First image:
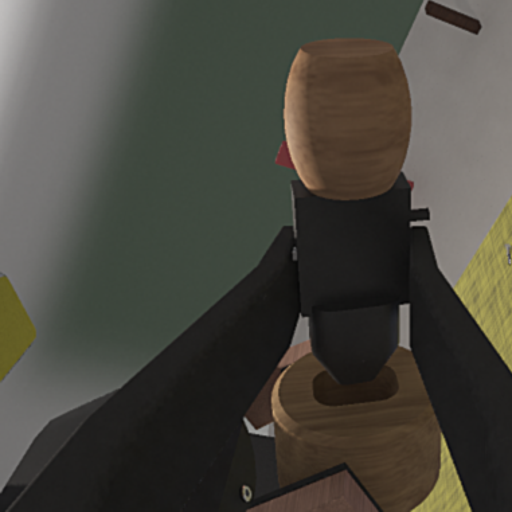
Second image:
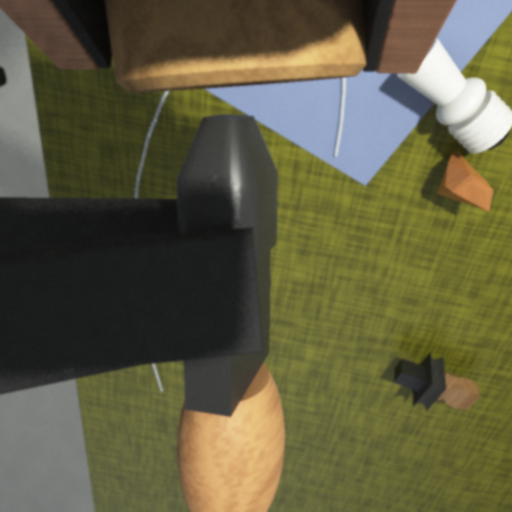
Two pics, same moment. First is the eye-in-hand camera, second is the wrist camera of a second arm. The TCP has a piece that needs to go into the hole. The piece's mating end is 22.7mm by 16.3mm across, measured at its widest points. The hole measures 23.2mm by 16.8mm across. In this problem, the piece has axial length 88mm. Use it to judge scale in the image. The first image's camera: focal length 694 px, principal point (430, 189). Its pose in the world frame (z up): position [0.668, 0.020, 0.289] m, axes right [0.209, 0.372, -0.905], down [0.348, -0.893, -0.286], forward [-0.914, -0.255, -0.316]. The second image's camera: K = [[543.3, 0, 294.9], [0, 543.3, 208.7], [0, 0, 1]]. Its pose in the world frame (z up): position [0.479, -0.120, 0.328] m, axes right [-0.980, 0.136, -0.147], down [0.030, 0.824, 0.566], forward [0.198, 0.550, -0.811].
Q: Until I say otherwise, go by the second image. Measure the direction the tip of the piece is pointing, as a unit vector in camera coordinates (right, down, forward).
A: [0.02, -0.97, -0.23]
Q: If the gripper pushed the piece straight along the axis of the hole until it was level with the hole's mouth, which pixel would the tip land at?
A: (226, 85)
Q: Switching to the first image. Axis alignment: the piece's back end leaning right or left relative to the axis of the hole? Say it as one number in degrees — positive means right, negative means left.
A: 0
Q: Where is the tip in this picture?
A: (355, 373)
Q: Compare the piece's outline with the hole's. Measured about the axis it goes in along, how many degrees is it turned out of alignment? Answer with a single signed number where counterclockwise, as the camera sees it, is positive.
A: +3 degrees
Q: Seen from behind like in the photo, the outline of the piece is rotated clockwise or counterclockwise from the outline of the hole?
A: counterclockwise
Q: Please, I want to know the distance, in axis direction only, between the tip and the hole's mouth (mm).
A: 6 mm
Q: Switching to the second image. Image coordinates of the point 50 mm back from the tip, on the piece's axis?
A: (231, 353)
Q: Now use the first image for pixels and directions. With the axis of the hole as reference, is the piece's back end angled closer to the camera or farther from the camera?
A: Closer
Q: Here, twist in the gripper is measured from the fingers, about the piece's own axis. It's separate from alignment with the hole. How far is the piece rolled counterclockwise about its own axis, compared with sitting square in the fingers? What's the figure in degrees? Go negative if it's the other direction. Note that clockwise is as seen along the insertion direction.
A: 13
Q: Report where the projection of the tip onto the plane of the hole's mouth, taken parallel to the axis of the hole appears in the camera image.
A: (355, 391)
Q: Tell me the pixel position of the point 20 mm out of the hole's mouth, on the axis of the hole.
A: (353, 320)
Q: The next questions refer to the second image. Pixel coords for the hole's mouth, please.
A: (242, 84)
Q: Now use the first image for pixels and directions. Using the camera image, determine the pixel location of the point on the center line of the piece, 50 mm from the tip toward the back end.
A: (351, 206)
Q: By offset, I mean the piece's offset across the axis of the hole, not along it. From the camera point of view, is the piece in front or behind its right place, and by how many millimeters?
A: In front, 3 mm
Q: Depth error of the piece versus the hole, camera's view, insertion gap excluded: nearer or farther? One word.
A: nearer
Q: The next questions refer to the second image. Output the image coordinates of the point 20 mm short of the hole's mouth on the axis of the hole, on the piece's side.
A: (252, 187)
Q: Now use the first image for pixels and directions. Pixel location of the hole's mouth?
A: (355, 384)
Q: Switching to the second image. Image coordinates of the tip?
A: (229, 116)
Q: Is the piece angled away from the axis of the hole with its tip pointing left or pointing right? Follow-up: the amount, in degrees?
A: Right, 5°
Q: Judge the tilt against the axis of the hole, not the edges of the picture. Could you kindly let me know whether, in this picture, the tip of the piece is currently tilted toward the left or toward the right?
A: The tip is tilted toward the right.
